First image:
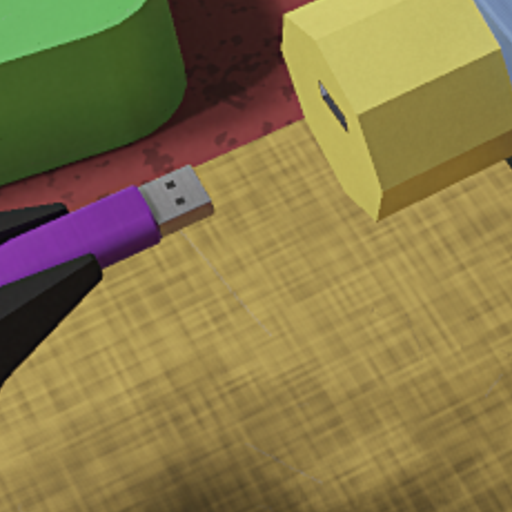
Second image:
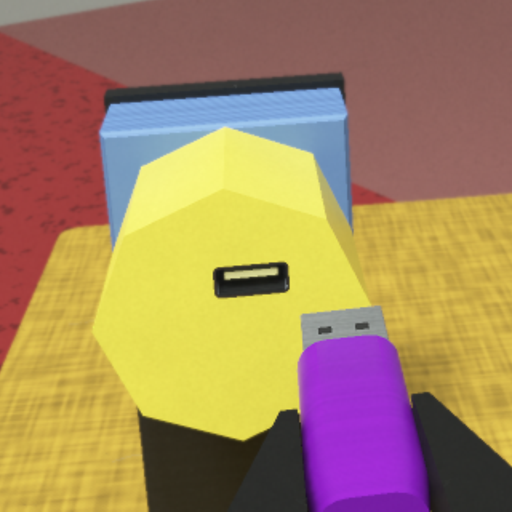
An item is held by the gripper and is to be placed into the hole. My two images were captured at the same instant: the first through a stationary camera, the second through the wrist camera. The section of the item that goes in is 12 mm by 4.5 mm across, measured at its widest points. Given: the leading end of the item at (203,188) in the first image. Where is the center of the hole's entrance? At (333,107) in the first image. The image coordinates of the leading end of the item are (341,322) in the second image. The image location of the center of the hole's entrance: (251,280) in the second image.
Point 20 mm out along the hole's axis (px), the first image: (250,145)
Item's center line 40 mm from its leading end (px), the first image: (17,272)
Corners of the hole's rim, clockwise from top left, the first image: (319,81), (344,117), (347,132), (322,97)
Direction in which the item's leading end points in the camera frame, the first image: [0.85, -0.37, 0.37]
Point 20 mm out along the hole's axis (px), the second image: (253,335)
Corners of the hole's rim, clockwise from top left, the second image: (215,270), (285,264), (287,289), (217,296)
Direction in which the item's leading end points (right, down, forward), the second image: [-0.09, -0.24, 0.97]
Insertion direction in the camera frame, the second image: [-0.11, -0.24, 0.96]
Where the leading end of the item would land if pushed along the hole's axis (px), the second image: (322,226)
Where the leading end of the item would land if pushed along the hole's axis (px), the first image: (355,117)

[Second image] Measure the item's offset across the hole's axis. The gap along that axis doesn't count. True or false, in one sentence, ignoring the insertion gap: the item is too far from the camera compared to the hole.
False, it is not too far from the camera.

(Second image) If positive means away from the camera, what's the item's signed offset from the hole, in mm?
-8.7 mm

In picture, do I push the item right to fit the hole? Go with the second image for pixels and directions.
No

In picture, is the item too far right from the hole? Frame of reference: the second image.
Yes

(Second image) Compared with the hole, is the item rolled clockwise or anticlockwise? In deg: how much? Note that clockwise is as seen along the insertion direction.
Anticlockwise, 2°
